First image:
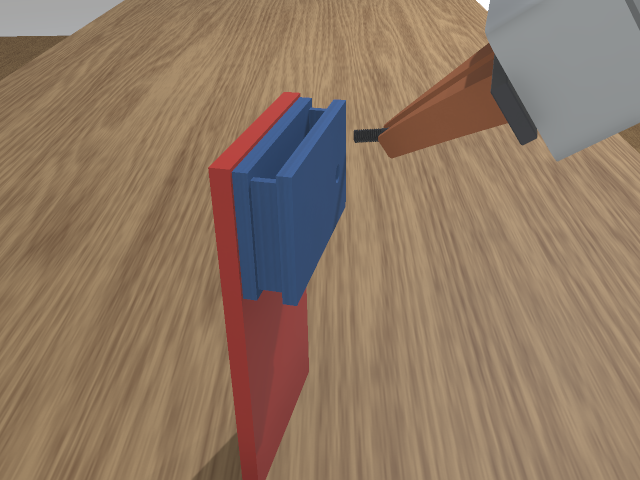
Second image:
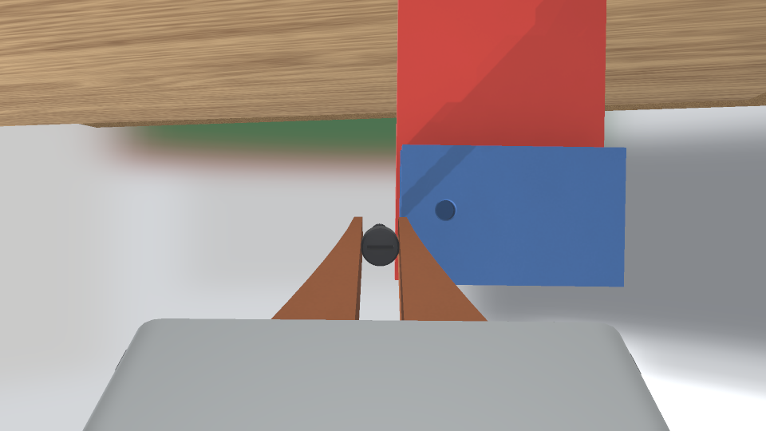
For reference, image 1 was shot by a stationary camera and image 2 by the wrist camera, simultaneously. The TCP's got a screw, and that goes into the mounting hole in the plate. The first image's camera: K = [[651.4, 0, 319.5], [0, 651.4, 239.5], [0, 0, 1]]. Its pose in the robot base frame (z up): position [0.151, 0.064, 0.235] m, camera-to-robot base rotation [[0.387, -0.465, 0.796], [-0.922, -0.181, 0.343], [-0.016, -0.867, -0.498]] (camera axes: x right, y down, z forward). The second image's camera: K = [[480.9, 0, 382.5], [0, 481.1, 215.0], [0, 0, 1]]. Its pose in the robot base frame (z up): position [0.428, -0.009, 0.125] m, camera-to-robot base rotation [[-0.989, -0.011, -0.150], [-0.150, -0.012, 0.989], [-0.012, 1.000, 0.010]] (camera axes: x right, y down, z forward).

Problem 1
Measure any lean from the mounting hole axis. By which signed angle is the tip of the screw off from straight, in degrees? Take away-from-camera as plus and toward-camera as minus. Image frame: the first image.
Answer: +3.8°
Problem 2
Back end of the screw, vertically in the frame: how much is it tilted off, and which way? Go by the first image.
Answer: 6.9°, up
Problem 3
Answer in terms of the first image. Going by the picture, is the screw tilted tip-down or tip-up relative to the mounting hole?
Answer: tip-down
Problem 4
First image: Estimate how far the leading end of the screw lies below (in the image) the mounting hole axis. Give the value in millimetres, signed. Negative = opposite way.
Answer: -16
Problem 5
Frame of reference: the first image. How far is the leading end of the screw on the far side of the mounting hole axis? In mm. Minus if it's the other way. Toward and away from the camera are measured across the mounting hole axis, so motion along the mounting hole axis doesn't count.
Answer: 18
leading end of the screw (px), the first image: (354, 136)
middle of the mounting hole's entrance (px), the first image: (337, 173)
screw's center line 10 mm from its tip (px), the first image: (377, 135)
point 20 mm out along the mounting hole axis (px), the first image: (385, 177)
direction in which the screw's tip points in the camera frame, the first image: [-0.95, 0.00, 0.30]
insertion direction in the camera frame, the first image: [-0.97, -0.11, 0.22]
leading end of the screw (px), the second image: (379, 231)
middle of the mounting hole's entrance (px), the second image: (445, 210)
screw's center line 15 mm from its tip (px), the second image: (379, 240)
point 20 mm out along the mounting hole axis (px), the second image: (454, 210)
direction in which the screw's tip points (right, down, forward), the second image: [-0.02, -0.15, 0.99]
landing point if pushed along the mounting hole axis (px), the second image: (379, 231)
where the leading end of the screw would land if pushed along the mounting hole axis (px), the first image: (349, 135)
